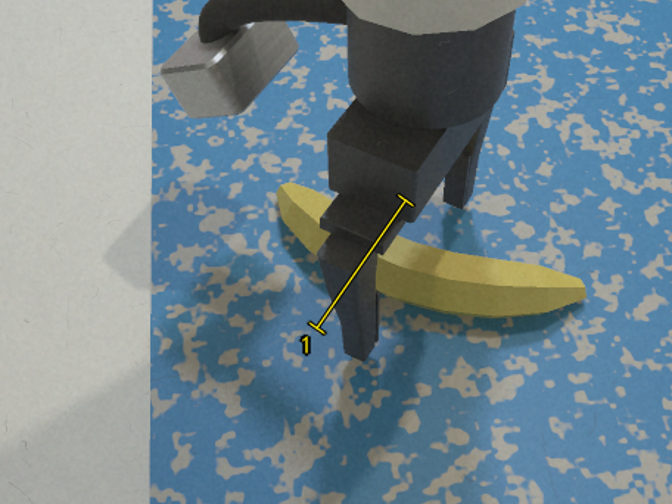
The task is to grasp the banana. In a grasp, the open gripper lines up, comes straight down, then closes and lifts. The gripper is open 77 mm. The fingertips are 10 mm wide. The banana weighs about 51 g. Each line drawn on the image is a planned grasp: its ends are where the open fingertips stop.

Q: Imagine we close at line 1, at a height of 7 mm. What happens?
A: It's held firmly, and lifts cleanly.
